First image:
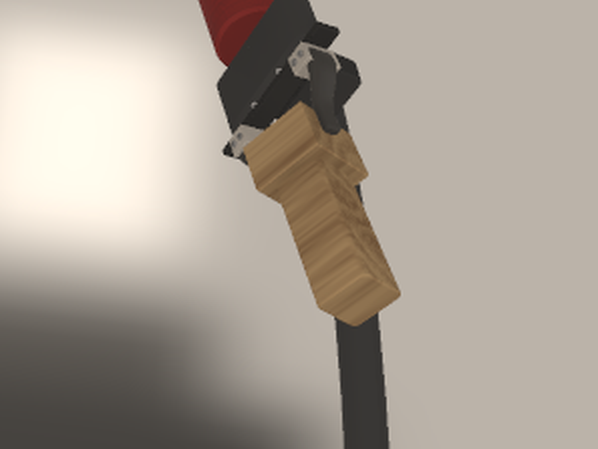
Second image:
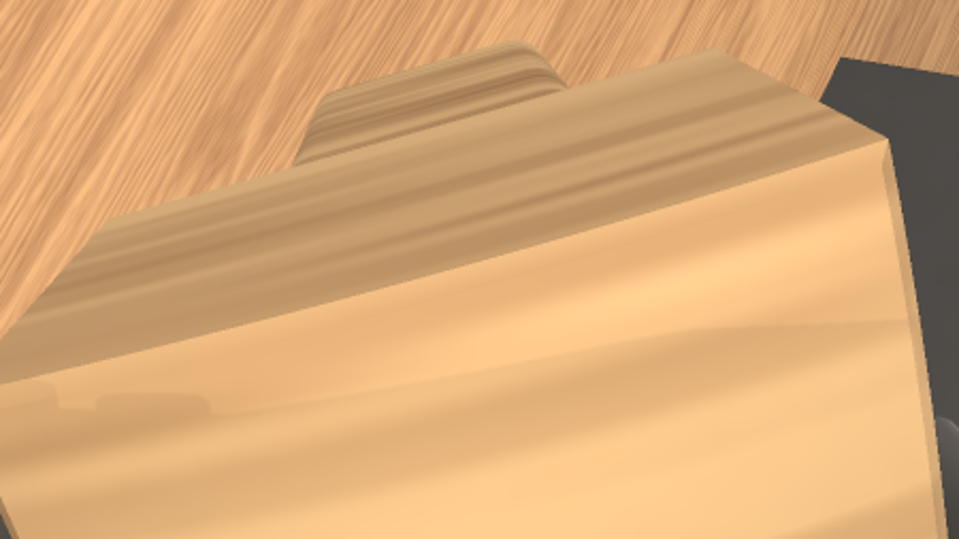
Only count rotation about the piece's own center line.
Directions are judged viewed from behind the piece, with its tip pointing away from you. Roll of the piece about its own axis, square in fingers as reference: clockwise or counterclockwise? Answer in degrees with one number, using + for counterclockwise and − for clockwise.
16
